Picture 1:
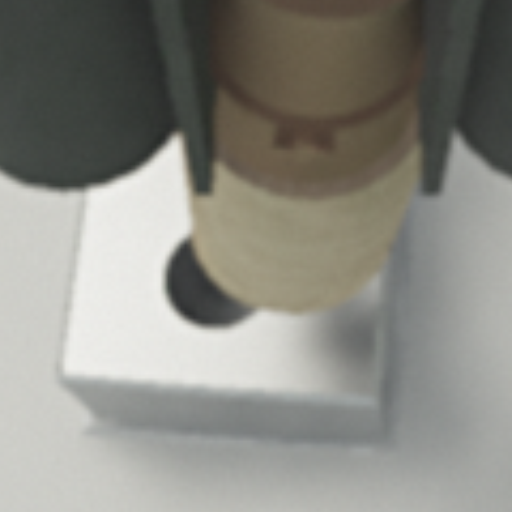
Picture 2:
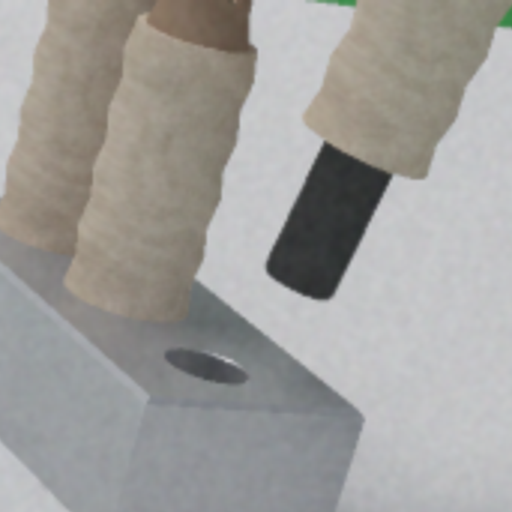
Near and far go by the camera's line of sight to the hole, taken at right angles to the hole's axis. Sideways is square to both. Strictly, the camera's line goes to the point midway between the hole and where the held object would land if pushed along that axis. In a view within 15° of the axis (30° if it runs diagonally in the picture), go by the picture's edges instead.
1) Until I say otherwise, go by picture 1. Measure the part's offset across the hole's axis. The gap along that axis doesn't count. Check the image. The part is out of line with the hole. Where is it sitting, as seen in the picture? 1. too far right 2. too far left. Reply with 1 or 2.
1
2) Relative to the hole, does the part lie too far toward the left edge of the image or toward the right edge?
It lies too far toward the right edge.
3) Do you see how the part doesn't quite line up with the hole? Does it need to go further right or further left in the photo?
It needs to go further left.
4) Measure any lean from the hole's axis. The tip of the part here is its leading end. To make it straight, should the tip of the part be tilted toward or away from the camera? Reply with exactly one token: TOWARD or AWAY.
TOWARD
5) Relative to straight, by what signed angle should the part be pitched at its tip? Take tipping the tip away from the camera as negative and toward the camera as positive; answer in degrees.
+8°
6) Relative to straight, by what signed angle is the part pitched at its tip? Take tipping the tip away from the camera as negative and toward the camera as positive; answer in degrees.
-8°
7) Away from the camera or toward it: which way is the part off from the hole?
toward
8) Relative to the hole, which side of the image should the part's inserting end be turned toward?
Right
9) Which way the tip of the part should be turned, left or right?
It should be turned to the right.
